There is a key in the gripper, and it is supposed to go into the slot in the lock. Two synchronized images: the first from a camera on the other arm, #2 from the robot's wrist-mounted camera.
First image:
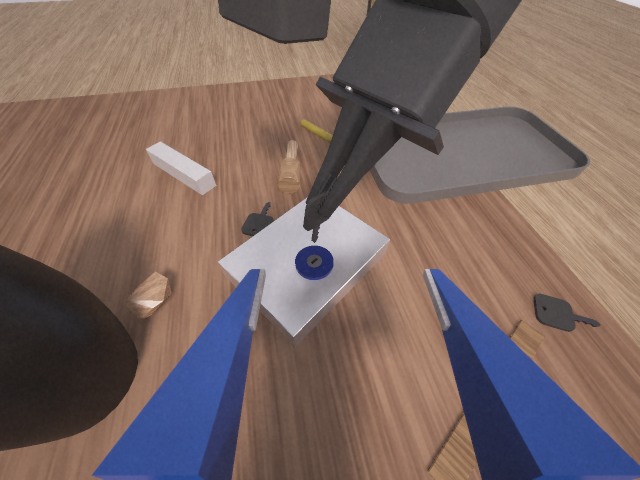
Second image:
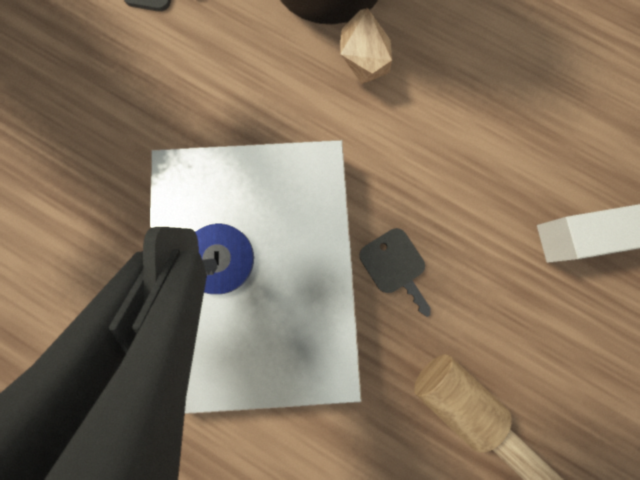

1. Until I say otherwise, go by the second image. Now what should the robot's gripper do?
Tilt the key's back end 9 degrees toward the top of the picture, pivoting on its tip. Turn it 2 degrees anticlockwise, as seen from its back end. Move the key 0.0032 m toward the top of the picture and 0.0056 m further from the camera. Then slide it straight in.

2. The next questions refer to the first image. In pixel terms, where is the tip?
[314, 241]

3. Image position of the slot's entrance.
[314, 260]

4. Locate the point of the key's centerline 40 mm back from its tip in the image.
[321, 201]

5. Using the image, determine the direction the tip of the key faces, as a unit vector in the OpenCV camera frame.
[-0.13, 0.67, 0.73]

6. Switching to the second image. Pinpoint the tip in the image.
[214, 266]

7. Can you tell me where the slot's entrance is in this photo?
[216, 258]

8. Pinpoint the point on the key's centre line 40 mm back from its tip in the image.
[161, 279]

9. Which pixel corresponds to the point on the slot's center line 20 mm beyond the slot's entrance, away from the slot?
[200, 253]

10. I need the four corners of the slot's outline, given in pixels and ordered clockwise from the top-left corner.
[214, 251], [218, 250], [219, 265], [214, 265]

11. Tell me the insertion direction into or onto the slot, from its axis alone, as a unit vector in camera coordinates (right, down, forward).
[-0.01, 0.15, 0.99]

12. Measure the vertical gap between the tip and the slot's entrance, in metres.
0.0167 m

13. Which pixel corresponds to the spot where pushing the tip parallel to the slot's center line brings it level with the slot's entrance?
[227, 268]

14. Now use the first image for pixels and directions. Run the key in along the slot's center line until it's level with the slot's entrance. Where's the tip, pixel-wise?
[314, 254]

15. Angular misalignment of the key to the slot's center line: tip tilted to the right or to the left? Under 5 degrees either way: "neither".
left

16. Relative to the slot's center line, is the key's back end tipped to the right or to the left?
right
